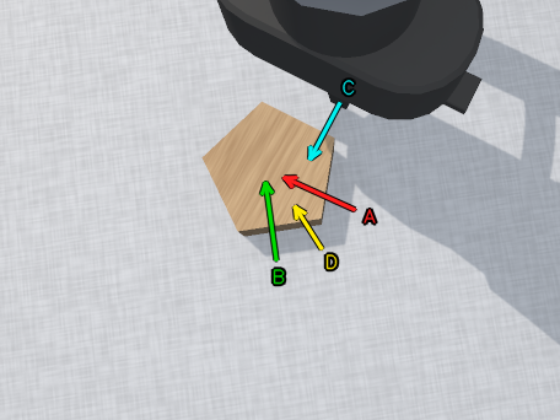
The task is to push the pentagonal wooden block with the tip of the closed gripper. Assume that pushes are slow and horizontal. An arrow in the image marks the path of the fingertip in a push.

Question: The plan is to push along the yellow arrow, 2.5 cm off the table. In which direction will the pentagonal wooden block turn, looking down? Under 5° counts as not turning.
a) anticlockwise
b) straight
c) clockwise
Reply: b
